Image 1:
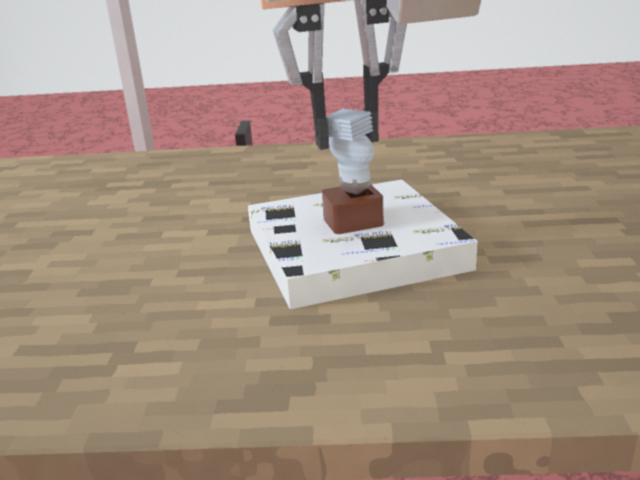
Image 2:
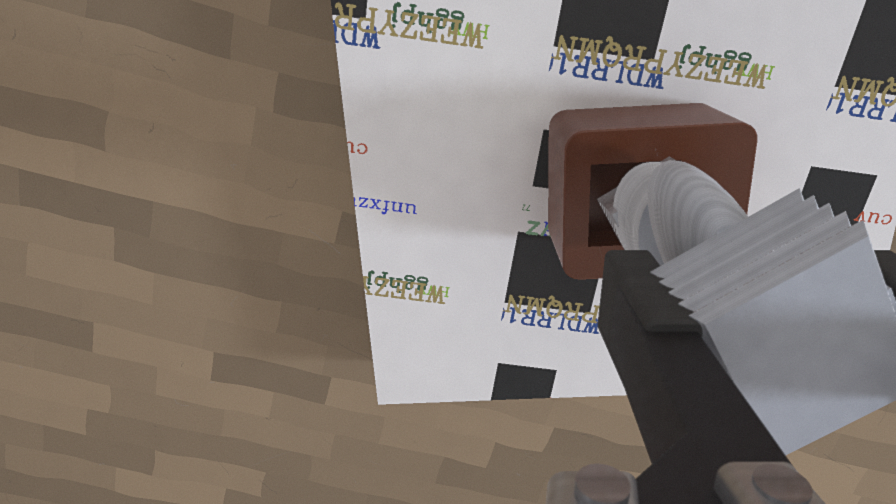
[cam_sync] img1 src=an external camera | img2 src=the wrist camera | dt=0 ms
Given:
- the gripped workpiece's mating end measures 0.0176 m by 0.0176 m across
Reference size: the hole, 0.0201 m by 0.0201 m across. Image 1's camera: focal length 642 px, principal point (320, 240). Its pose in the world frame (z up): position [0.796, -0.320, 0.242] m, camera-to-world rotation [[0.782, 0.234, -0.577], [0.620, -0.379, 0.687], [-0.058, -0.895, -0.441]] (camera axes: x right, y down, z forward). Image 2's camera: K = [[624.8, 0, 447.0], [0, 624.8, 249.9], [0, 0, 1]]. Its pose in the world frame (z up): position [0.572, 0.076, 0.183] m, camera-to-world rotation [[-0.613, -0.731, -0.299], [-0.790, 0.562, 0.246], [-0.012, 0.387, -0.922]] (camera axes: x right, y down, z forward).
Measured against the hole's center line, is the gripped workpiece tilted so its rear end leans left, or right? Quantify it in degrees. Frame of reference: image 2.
right, 6°
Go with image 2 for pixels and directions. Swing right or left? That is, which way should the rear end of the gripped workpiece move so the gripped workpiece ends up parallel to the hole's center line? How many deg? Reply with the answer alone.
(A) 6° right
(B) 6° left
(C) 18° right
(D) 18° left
B
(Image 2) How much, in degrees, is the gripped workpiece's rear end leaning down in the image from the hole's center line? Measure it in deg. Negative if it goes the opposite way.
0
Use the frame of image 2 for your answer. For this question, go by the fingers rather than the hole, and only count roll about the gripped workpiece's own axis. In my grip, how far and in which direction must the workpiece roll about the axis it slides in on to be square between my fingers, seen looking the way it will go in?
32° clockwise
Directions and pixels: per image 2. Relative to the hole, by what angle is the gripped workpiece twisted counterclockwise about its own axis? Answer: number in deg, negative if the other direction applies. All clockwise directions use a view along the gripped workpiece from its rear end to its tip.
+28
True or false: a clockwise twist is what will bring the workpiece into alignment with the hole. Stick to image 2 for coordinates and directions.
True
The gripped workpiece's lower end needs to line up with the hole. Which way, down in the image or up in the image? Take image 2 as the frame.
down
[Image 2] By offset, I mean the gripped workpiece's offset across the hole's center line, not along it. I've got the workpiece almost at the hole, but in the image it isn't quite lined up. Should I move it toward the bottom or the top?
bottom
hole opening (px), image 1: (358, 192)
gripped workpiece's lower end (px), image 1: (356, 189)
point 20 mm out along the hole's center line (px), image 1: (357, 168)
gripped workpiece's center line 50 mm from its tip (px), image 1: (348, 130)
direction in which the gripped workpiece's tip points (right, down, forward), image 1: [0.15, 0.88, 0.45]
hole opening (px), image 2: (633, 204)
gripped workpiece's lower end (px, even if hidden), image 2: (644, 205)
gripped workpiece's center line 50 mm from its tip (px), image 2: (766, 312)
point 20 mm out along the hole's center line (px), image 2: (658, 236)
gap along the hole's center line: 3 mm
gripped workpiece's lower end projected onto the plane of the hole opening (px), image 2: (640, 201)
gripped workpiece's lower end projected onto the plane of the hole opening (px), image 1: (356, 192)
